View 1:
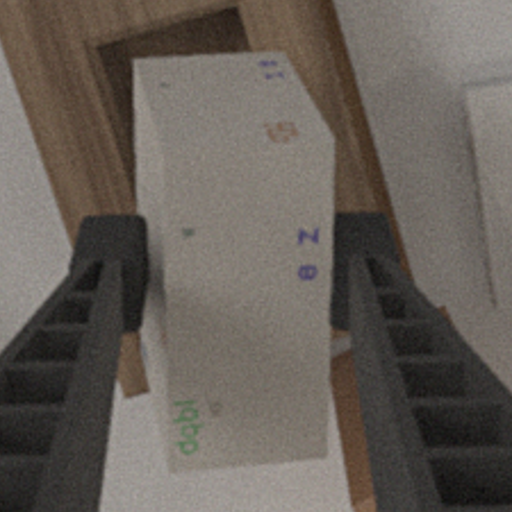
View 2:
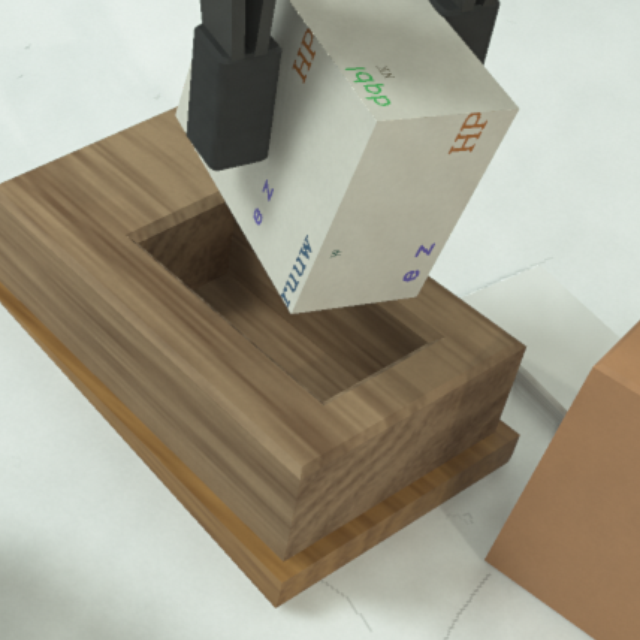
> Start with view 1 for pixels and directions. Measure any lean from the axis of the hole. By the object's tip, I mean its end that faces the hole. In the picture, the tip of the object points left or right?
left
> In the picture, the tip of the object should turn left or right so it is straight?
right
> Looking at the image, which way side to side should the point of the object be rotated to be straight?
Right
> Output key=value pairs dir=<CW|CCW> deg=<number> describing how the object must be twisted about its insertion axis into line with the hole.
dir=CCW deg=16
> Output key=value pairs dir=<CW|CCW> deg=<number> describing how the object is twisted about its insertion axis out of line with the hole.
dir=CW deg=16
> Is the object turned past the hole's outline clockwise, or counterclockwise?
clockwise
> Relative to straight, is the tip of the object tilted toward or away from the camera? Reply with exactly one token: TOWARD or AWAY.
TOWARD
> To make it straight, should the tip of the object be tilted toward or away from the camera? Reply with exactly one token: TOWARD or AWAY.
AWAY
